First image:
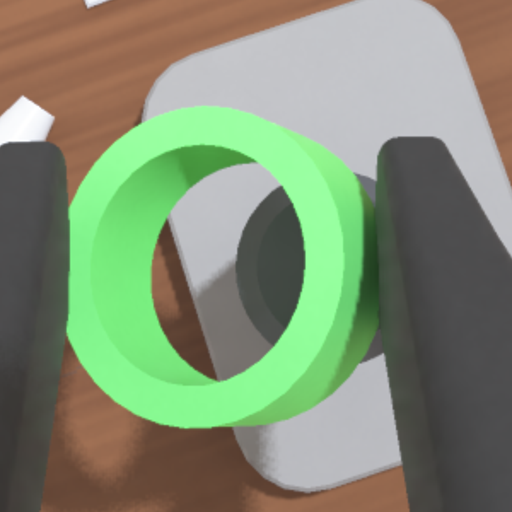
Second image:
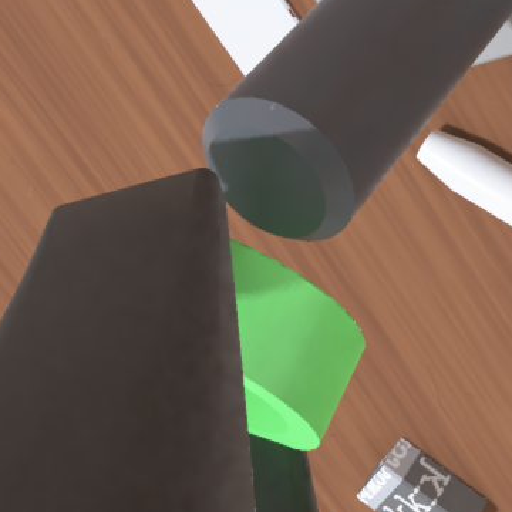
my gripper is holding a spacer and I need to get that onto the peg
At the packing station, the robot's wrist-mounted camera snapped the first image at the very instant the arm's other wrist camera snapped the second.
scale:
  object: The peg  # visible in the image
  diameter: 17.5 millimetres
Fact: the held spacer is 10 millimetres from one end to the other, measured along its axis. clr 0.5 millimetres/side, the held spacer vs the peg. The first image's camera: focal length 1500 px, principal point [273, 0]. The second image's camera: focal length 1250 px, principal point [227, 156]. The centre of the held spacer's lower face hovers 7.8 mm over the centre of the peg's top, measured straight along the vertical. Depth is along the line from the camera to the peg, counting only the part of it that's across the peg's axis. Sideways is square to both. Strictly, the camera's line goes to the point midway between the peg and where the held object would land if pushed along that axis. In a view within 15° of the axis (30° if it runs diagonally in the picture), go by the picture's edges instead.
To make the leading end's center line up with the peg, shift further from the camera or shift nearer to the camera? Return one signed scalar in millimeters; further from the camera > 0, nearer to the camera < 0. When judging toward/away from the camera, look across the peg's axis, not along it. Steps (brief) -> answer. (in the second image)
Leading end at [249, 289], peg at [265, 183]
Gap along the axis ≈ 7.8 mm
Pushed straight on, it lands at [289, 240]
Its miss has a component of 27.7 px further from the camera
Scale that way ≈ 6.24 px/mm
Offset = 27.7 / 6.24 = 4.4 mm
So: -4.4
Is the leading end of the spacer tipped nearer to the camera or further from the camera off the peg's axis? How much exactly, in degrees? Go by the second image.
18° nearer
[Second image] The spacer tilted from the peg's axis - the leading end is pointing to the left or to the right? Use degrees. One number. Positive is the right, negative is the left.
-12
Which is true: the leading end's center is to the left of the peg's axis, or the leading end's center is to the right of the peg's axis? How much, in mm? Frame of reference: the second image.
5.4 mm right
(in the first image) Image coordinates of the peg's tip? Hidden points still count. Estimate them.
[332, 267]
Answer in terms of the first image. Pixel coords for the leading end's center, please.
[248, 273]
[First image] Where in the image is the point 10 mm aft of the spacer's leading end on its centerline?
[197, 263]
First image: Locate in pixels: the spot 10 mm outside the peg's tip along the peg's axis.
[332, 266]
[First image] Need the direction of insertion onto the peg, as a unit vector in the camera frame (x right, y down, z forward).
[0.04, 0.18, 0.98]
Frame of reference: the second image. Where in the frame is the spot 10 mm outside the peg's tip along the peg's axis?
[210, 246]
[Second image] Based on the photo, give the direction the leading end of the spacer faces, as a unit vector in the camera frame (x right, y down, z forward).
[0.45, -0.82, 0.36]
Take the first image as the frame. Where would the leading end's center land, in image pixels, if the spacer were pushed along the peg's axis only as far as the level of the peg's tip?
[253, 273]
